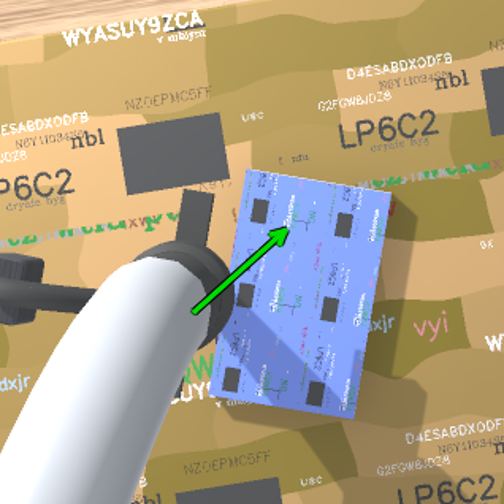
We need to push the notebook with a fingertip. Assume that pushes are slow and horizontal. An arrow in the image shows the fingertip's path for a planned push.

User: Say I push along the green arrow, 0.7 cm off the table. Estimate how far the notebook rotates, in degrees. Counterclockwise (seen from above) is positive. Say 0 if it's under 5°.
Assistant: -22
